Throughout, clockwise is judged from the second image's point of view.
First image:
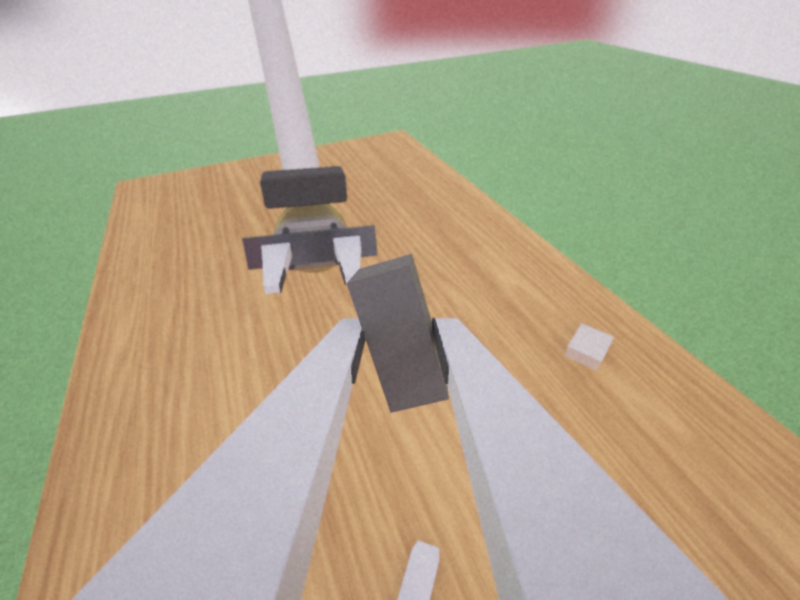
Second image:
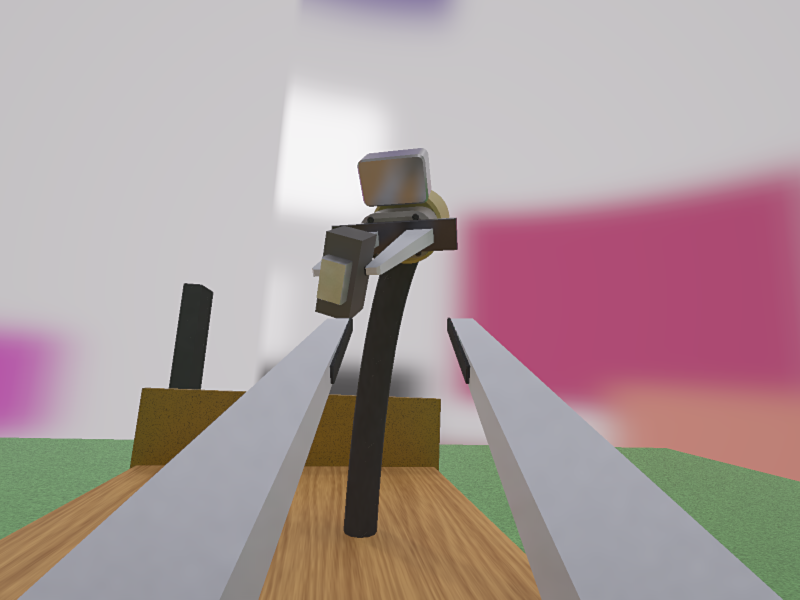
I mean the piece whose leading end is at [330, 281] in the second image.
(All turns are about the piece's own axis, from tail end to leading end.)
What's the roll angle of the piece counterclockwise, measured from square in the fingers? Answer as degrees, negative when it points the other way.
-17
